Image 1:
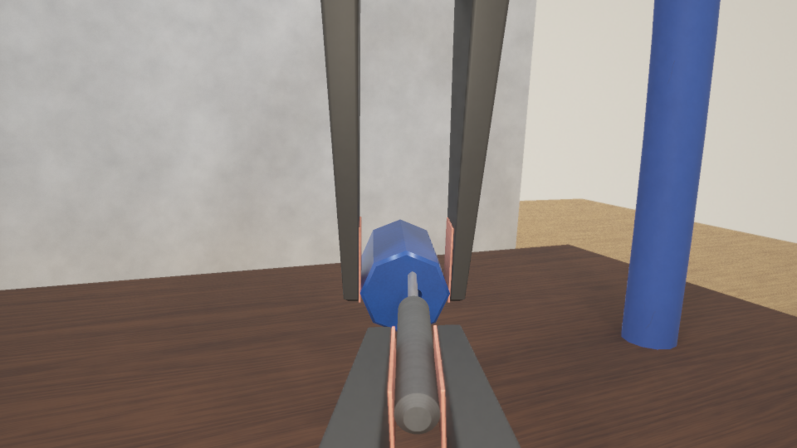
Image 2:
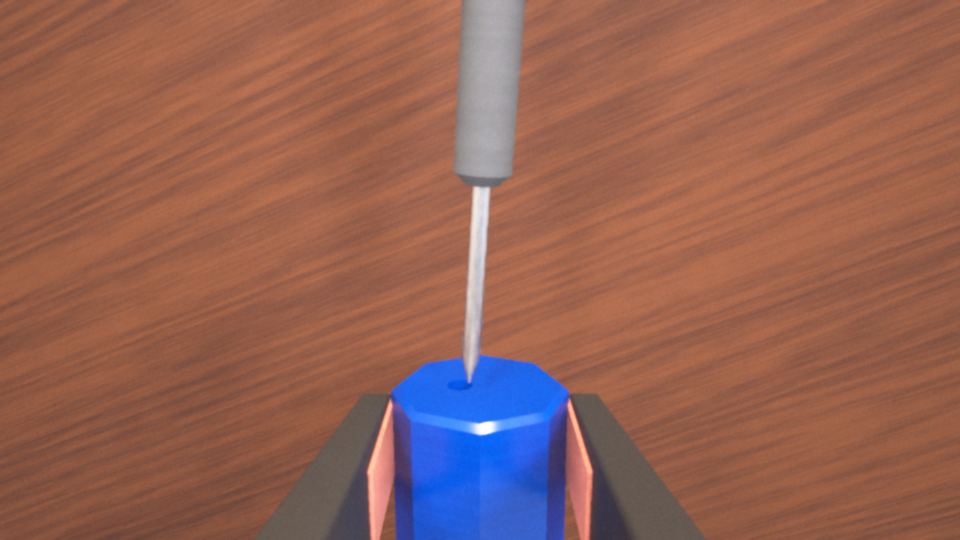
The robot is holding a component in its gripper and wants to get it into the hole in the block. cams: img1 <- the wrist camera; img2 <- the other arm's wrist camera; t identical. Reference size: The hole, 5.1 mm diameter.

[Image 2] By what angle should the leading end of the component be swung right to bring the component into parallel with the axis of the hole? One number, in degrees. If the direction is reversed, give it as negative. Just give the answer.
4
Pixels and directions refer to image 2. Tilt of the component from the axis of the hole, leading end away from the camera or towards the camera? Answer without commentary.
away
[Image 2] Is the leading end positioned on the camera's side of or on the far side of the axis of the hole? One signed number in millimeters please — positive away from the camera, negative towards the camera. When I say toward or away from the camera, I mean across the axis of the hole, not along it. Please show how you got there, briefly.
Image 2: leading end at (469, 382), hole at (459, 385)
Image 1: leading end at (412, 272), hole at (415, 295)
Let g be the gap along the axis, d the offset away from image 2's camera, and s the offset to the right in image 2
s ≈ 1.8 mm
In image 2 it looks 0.4 mm out along the axis: 0.91 g + 0.41 d = 0.4
In image 1 it looks -8.8 mm out along the axis: 0.4 g + 0.9 d - 0.17 s = -8.8
Solving: g = 5.9 mm, d = -12.0 mm
Answer: -12.0
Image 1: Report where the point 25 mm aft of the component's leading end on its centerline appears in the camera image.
(413, 295)
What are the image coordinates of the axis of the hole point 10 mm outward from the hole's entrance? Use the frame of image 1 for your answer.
(417, 305)
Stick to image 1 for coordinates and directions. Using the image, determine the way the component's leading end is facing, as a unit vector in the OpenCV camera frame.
[0.01, -0.23, 0.97]
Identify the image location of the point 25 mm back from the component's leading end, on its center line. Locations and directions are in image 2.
(477, 251)
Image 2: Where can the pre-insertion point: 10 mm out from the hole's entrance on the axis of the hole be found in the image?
(459, 338)
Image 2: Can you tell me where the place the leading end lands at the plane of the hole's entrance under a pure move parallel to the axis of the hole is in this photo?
(469, 411)
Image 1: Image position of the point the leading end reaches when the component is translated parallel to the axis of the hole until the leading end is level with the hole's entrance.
(411, 266)
